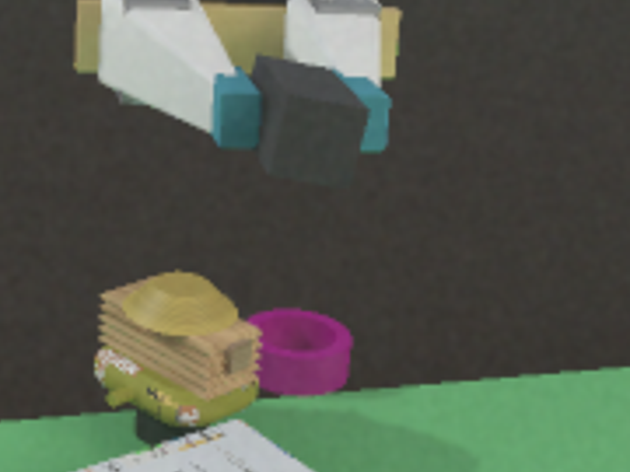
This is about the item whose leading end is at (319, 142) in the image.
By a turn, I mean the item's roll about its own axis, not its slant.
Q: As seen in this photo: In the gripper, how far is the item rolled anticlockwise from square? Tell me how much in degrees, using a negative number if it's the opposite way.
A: -10

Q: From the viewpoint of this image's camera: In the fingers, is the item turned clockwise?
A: Yes

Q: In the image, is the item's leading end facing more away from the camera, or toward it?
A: Toward
